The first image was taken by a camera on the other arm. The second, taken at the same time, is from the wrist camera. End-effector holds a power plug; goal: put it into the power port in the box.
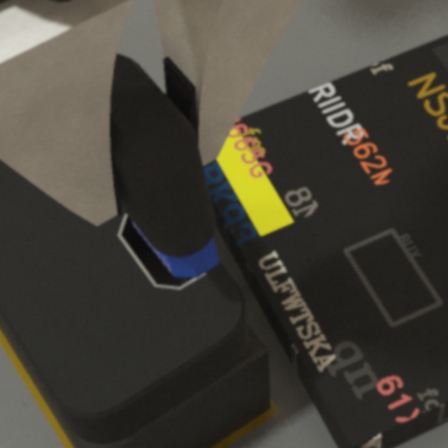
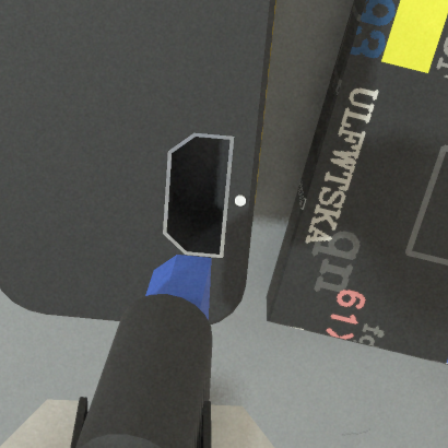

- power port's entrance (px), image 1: [156, 248]
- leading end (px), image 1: [171, 238]
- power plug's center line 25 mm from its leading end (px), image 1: [151, 177]
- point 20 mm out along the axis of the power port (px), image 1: [147, 203]
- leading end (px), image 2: [180, 313]
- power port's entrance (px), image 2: [196, 195]
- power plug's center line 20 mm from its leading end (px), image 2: [160, 391]
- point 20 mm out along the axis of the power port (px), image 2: [189, 253]
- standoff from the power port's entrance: 20.9 mm
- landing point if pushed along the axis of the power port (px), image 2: [189, 248]
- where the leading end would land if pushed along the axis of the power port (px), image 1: [179, 283]

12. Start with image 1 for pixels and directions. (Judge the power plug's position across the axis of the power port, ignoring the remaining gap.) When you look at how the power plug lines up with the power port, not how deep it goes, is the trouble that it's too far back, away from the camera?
No

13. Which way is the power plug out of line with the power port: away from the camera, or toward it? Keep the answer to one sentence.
It is out of line toward the camera.

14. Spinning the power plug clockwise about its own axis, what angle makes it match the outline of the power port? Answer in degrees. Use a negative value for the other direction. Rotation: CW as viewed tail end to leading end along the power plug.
+1.8

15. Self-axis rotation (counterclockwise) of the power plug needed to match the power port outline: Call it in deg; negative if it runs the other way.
-1.8

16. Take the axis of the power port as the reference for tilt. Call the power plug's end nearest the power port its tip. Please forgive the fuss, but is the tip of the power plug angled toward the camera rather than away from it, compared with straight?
No

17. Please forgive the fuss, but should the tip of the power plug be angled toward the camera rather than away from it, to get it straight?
Yes

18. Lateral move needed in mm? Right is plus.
-3.6 mm

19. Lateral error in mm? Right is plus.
3.6 mm

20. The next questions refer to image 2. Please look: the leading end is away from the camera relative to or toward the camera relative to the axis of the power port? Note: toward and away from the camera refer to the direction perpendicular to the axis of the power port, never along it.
away

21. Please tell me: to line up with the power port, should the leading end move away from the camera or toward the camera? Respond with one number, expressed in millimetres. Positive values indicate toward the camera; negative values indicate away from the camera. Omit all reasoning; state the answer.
+10.9
